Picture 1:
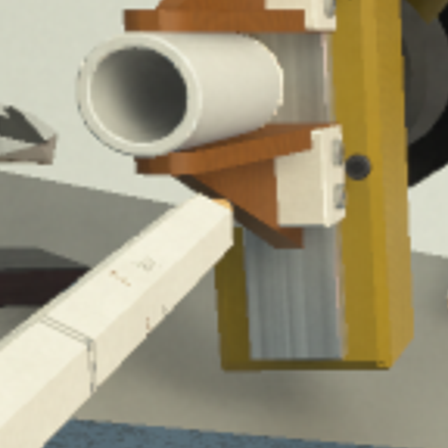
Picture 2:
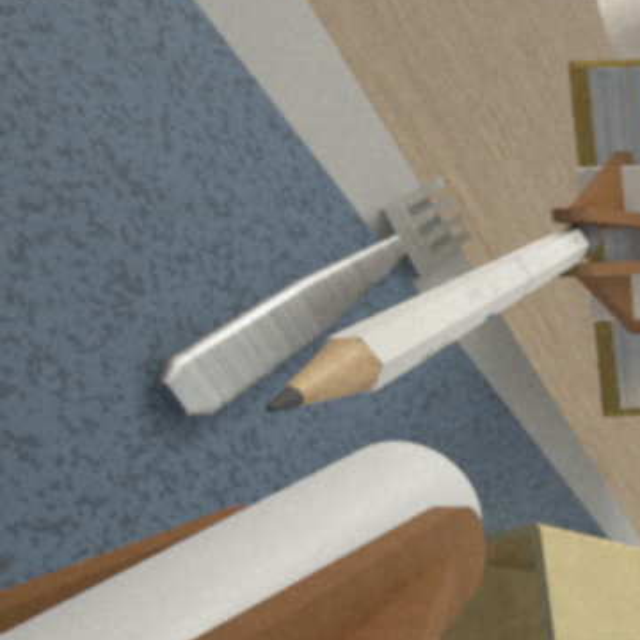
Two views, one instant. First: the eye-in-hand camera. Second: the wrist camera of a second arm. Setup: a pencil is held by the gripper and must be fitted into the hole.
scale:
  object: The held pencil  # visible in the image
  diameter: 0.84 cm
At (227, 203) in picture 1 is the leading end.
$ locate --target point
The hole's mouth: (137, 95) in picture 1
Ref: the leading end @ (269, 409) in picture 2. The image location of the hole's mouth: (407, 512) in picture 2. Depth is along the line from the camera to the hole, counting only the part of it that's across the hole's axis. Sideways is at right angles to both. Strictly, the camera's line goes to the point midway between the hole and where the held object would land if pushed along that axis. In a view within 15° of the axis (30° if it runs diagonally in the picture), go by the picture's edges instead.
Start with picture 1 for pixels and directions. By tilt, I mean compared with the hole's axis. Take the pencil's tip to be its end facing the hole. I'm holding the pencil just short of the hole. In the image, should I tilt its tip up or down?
Down

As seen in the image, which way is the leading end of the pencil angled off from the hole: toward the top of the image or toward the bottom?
top

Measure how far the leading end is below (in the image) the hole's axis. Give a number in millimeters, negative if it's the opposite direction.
17

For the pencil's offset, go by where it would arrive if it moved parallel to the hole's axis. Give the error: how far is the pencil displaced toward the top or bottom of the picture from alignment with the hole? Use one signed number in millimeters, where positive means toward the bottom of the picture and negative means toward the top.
+17 mm

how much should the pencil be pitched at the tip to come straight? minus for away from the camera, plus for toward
+4°

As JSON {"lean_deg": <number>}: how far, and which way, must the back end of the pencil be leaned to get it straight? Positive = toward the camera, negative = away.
{"lean_deg": -4}

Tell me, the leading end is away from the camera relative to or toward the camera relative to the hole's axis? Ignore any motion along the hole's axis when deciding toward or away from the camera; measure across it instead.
Toward
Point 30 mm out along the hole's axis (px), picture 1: (51, 106)
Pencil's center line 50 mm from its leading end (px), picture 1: (139, 283)
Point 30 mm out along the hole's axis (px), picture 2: (510, 439)
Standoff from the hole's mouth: 2 mm
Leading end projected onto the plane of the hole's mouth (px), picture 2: (258, 413)
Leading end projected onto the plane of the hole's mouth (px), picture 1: (231, 201)
